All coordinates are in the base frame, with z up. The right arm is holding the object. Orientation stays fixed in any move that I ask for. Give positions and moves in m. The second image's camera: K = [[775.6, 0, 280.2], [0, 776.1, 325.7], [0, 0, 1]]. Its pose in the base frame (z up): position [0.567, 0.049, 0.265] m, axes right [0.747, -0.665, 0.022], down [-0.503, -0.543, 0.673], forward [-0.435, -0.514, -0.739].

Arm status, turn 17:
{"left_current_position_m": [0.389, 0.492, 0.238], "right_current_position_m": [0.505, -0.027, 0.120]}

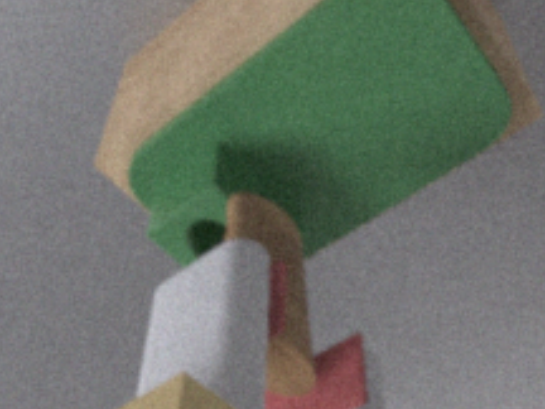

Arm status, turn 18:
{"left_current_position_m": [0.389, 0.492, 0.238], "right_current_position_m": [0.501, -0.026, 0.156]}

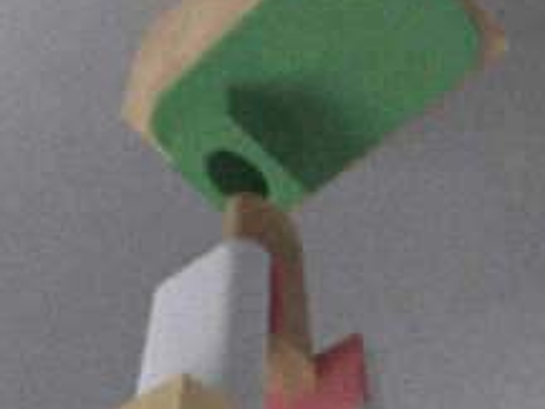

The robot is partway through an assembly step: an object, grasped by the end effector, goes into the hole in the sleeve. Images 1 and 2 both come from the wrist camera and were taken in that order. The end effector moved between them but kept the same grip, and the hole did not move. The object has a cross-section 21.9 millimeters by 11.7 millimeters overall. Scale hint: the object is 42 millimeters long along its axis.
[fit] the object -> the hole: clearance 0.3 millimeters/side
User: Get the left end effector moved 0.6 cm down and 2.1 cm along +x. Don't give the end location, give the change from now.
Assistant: [0.021, 0.000, -0.006]
